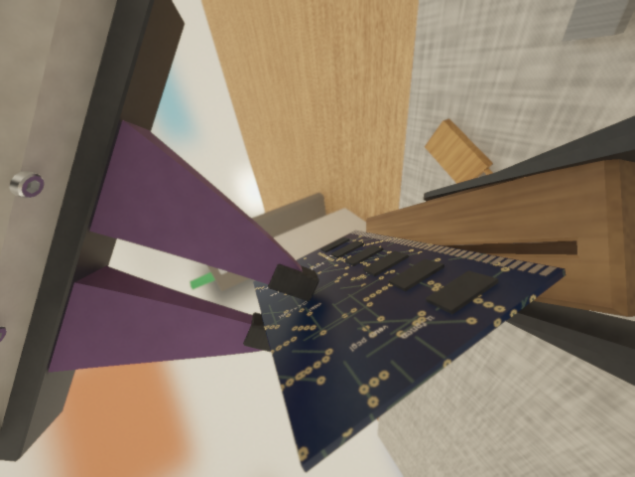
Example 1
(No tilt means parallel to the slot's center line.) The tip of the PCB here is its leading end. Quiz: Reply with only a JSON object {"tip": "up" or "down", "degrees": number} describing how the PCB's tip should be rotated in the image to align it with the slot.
{"tip": "down", "degrees": 27}
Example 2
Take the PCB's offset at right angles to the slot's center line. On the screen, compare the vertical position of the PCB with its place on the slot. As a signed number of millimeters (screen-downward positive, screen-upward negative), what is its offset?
-2.6 mm
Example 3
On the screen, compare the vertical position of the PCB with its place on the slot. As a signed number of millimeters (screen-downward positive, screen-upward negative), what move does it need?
+2.6 mm
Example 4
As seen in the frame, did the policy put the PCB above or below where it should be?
Above
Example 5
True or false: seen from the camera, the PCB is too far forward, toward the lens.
True
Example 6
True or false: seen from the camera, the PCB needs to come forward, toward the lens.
False
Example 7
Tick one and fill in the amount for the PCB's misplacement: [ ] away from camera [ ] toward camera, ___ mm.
Toward camera, 2.6 mm
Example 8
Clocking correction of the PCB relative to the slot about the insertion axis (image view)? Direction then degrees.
CCW 11 deg
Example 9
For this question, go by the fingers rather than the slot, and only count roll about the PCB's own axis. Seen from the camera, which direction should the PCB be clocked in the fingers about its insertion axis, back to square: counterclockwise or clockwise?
clockwise
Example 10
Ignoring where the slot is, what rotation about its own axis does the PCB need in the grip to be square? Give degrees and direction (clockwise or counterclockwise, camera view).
14° clockwise
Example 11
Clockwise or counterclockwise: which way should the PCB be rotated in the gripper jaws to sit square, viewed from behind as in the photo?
Clockwise
